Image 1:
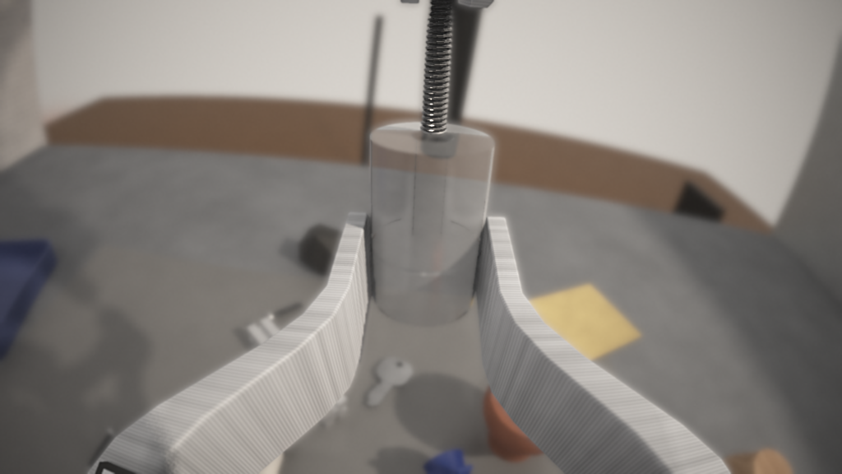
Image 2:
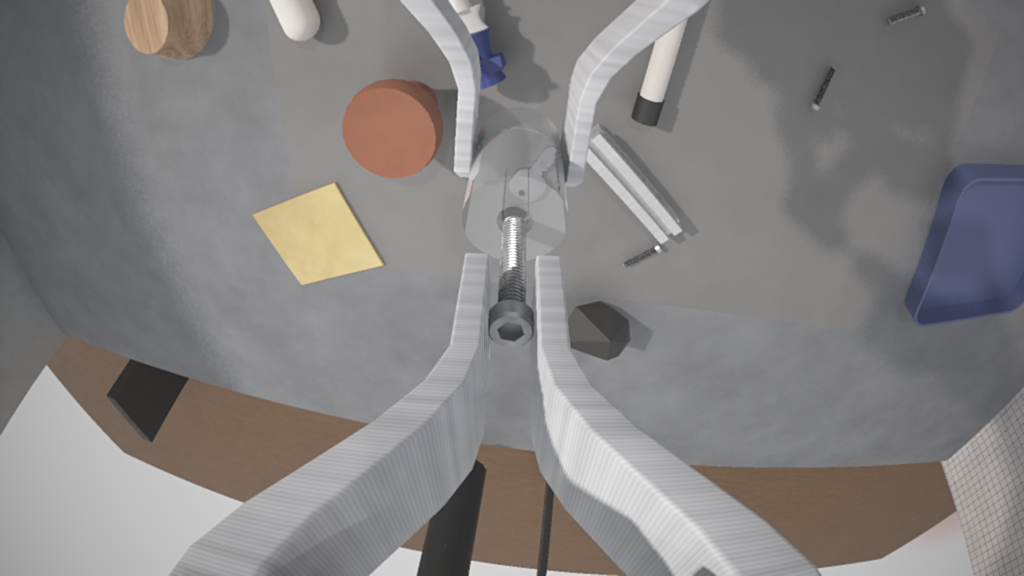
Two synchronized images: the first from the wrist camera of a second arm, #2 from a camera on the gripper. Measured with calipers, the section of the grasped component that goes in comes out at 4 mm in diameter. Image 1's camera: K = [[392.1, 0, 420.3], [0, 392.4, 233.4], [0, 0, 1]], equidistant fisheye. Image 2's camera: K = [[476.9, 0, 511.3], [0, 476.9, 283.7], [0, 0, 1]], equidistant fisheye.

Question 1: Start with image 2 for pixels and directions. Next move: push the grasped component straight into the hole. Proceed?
No. Swing the grasped component's tail end 6.1 degrees to the far side, pivoting on its tip. Then push it straight in.
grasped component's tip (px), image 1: (433, 130)
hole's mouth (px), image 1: (432, 135)
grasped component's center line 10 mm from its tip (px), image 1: (437, 63)
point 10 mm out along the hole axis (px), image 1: (436, 67)
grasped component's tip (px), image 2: (514, 225)
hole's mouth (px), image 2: (515, 221)
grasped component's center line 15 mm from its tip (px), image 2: (512, 278)
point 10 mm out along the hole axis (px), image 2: (513, 260)
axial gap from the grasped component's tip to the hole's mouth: 0.7 mm
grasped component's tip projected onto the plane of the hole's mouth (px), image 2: (514, 222)
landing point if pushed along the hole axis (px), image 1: (433, 135)
